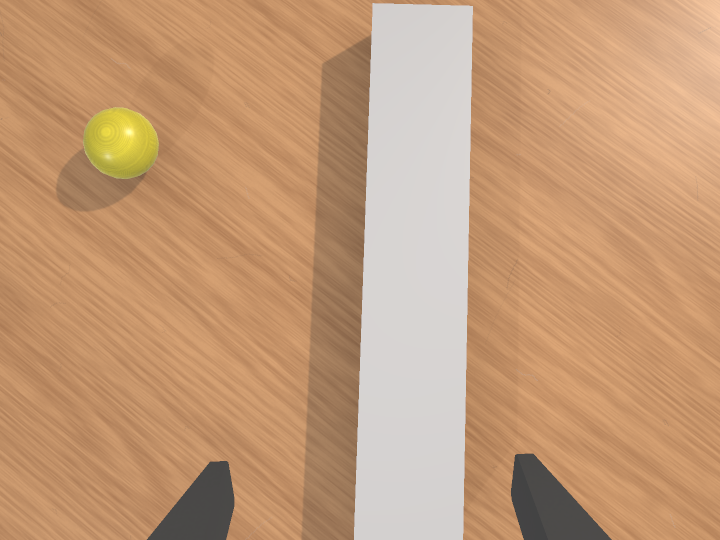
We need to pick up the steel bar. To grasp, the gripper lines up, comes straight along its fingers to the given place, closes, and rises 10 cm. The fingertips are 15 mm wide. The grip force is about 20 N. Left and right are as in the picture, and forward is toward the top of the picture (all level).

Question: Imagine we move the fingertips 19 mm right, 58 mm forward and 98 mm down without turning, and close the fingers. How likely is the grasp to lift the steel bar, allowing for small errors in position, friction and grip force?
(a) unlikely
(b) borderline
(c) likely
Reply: b

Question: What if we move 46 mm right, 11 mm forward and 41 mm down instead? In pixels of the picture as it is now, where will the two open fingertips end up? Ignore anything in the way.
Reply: (405, 408) and (622, 403)

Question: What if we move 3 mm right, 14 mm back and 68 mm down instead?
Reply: (283, 466) and (474, 462)

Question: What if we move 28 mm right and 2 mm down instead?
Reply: (342, 478) and (620, 471)

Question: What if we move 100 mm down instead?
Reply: (288, 414) and (452, 409)
